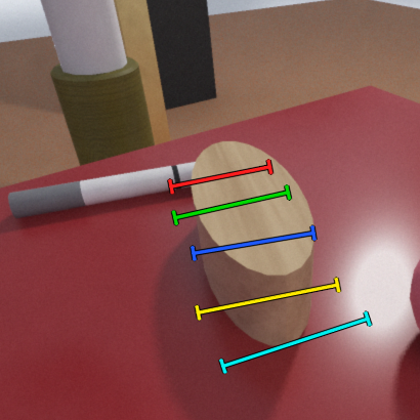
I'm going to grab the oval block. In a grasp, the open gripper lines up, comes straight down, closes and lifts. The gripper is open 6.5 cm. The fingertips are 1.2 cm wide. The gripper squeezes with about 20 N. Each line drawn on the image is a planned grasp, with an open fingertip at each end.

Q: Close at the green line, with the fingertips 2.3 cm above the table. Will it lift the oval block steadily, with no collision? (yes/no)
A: yes
